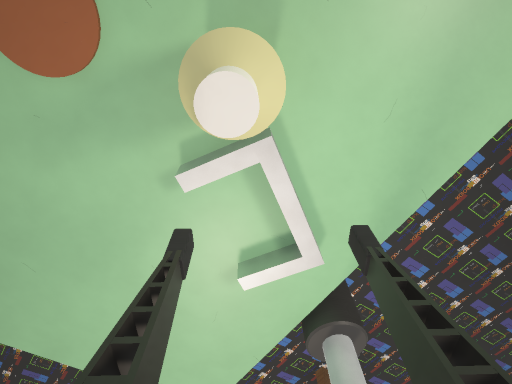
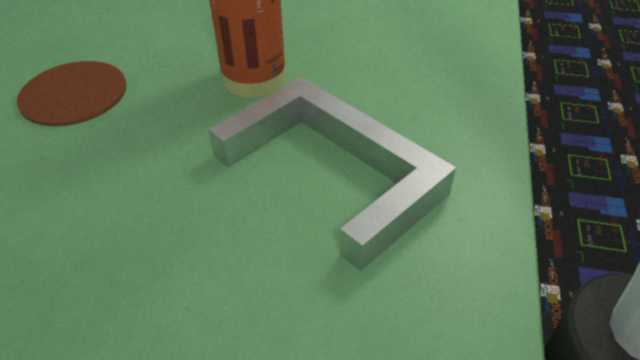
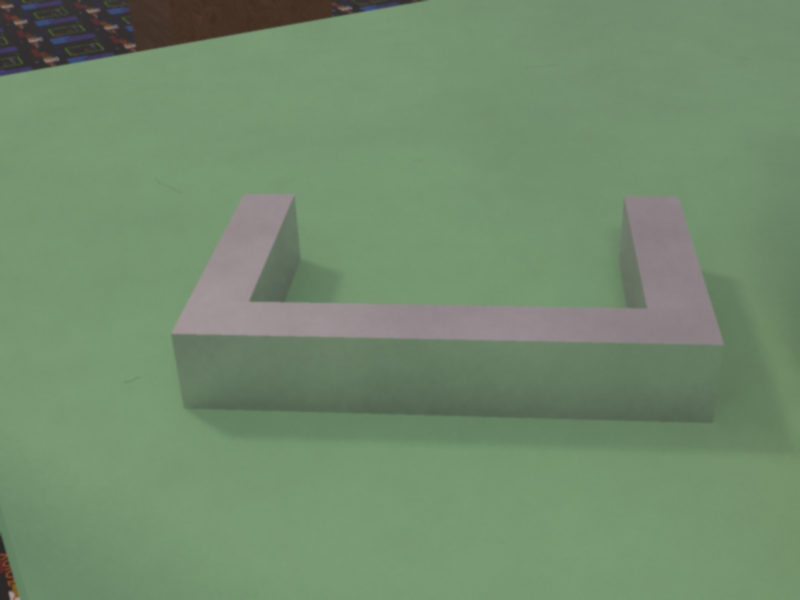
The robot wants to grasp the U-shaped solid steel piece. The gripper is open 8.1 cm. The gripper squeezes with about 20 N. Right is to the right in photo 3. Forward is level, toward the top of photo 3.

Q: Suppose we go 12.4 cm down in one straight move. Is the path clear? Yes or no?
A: Yes
